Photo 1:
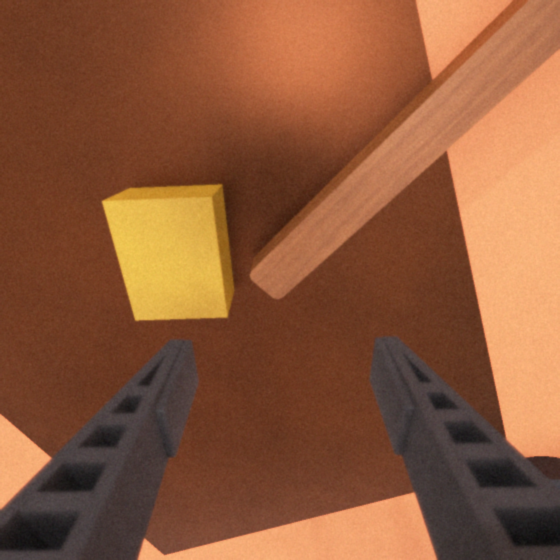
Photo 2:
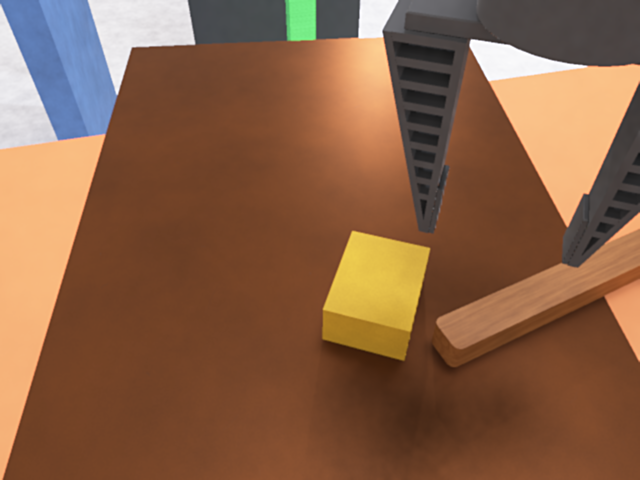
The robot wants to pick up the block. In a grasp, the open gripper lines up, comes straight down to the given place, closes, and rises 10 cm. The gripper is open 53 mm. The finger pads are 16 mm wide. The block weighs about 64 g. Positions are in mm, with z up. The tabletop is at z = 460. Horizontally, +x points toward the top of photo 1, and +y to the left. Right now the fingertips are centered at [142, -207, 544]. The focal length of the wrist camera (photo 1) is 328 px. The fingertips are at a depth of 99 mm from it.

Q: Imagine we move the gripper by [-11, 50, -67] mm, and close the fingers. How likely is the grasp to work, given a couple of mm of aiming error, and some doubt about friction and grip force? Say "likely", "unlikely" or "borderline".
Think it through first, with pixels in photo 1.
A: Open fingertips: [129, 288] and [235, 286]
Their height above the table: 17 mm
Way in: clear.
The fingers overlap it by 11 mm from their tips.
Width at the pads: 44 mm
Once gripped, the pads press on it head-on.
Weight: about 64 g
Center of mass: [178, 252], 17 mm horizontally from the middle of where it's gripped
The pads can hold that.
Answer: likely

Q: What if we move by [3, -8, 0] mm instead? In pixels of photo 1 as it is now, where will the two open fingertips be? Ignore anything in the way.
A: [221, 352] and [399, 350]

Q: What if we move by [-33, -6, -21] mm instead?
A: [232, 389] and [363, 388]

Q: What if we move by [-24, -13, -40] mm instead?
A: [251, 344] and [371, 342]

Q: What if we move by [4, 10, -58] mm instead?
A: [201, 268] and [317, 266]

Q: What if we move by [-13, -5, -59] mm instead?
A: [237, 300] and [347, 298]

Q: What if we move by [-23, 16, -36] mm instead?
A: [184, 348] and [307, 346]

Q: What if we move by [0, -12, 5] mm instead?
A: [234, 371] and [418, 369]

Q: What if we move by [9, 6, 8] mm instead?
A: [161, 355] and [359, 352]
